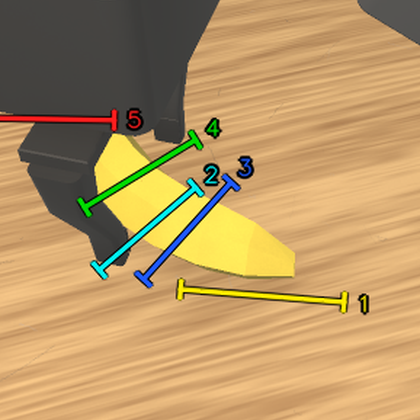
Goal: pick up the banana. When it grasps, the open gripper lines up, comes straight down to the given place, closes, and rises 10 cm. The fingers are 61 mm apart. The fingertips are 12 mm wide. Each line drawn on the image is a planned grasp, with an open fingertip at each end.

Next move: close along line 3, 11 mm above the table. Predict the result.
It's held firmly, and lifts cleanly.
